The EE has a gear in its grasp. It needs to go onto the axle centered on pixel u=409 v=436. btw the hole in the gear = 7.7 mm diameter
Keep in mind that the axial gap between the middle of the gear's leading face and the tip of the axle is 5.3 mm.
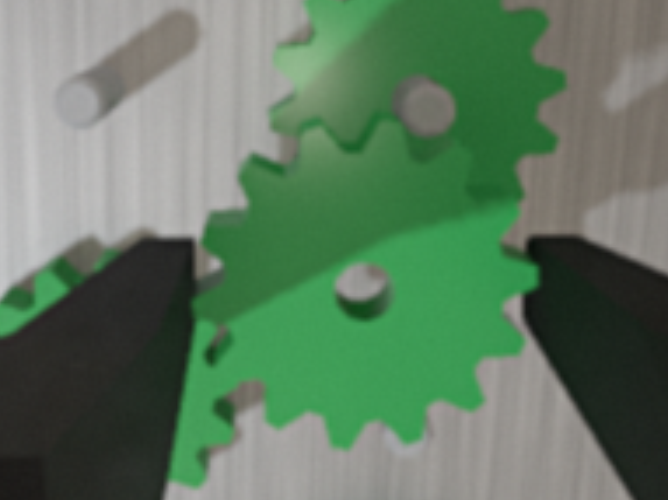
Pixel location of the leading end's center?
(359, 272)
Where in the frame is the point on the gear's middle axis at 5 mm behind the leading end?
(362, 282)
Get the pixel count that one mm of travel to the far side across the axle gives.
6.3
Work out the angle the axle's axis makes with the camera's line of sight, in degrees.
25.5
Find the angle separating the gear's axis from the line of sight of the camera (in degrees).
16.4
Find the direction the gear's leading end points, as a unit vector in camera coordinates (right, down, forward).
[0.00, -0.26, 0.97]
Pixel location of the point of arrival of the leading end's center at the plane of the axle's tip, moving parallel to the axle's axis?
(356, 261)
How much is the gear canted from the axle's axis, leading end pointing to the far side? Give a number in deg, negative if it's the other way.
0.0
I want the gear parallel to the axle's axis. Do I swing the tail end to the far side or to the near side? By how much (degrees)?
0.0°
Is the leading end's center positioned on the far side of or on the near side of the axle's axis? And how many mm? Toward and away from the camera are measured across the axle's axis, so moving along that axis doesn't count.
27.7 mm to the near side
